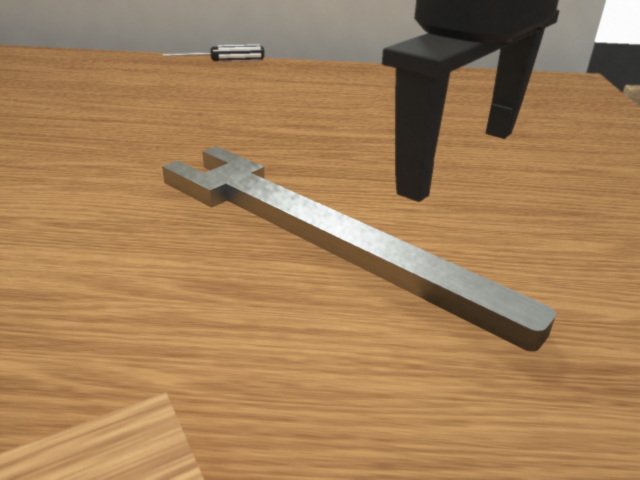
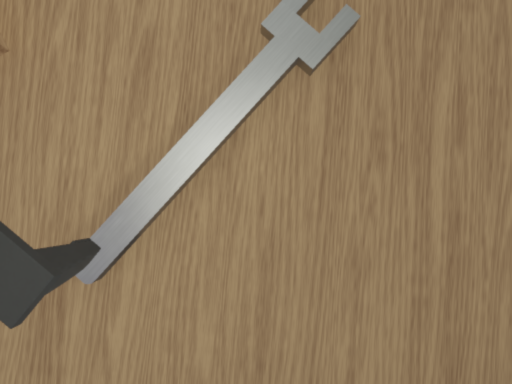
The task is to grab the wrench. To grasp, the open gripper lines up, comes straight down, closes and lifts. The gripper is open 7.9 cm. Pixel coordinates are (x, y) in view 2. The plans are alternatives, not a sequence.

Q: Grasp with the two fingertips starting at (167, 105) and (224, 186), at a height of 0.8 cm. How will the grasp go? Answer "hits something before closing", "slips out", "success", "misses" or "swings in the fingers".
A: swings in the fingers

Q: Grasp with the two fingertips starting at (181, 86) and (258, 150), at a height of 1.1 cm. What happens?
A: It's held firmly, and lifts cleanly.

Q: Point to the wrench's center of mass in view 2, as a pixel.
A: (221, 121)

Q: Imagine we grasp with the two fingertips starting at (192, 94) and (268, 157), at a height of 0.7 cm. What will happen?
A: It's held firmly, and lifts cleanly.

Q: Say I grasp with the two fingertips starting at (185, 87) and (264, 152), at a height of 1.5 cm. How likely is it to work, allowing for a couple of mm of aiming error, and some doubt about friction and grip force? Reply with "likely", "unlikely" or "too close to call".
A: too close to call

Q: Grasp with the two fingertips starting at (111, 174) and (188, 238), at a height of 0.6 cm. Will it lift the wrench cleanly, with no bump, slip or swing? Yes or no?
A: No

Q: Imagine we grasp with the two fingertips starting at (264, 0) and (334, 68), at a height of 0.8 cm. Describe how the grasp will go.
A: It swings in the fingers, since they grip too far from its center of mass.
